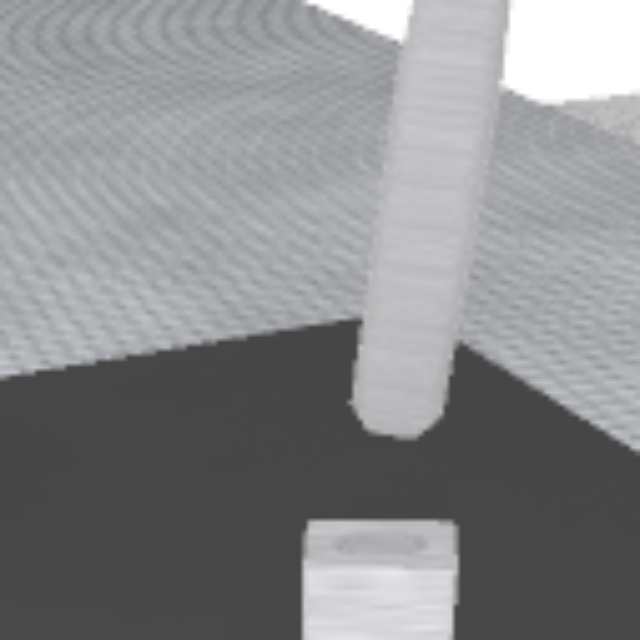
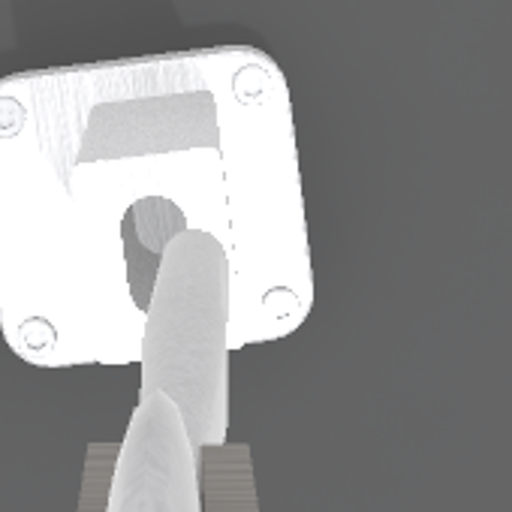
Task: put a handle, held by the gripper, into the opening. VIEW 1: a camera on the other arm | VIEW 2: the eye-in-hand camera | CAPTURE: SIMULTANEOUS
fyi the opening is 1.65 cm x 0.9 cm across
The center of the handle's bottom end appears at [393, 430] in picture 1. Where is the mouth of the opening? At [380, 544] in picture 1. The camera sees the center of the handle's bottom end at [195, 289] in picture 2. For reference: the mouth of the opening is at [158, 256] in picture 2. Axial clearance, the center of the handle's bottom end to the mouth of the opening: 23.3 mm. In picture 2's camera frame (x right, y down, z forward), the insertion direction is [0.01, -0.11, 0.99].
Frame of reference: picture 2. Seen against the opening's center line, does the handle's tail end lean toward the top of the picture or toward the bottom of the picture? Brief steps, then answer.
Leading end at [195, 289]
50 mm back along its center line: [185, 371]
If it were straight, that would be at [197, 425]
The difference has a component of 53.5 px toward the top of the picture
At about 10.35 px/mm, that's 53.5 / 10.35 = 5.2 mm
Its tail end leans asin(5.2 / 50) = 6° that way, so its leading end points toward the bottom of the picture
Final answer: Up
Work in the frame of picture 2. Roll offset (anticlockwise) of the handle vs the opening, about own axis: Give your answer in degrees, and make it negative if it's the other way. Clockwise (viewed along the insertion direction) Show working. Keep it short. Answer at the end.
Across its leading end, its midline runs from [175, 288] to [215, 289]
Matched to the opening, that would run from [176, 291] to [215, 286]
So it's rolled about 8° clockwise
Final answer: -8
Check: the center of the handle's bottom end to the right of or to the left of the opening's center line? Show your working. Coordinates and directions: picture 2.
Leading end at [195, 289], opening at [158, 256]
Gap along the axis ≈ 23.3 mm
Pushed straight in, it lands at [195, 243]
Its miss has a component of 37.1 px to the right
Scale that way ≈ 7.6 px/mm
Offset = 37.1 / 7.6 = 4.9 mm
Final answer: Right
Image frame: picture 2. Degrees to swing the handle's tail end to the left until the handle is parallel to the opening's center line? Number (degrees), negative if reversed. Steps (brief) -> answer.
Leading end at [195, 289]
50 mm back along its center line: [185, 371]
If it were straight, that would be at [197, 425]
The difference has a component of 11.3 px to the left
At about 10.66 px/mm, that's 11.3 / 10.66 = 1.1 mm
Its tail end leans asin(1.1 / 50) = 1° that way, so its leading end points to the right
Final answer: -1
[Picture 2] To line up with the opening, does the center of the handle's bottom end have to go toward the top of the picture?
No
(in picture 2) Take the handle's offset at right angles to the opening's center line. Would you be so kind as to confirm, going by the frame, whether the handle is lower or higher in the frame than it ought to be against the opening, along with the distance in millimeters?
Higher, 1.8 mm
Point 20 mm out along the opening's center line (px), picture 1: [385, 437]
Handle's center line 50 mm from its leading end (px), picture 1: [444, 106]
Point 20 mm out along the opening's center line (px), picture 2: [155, 296]
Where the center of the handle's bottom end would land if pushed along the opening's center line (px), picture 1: [386, 556]
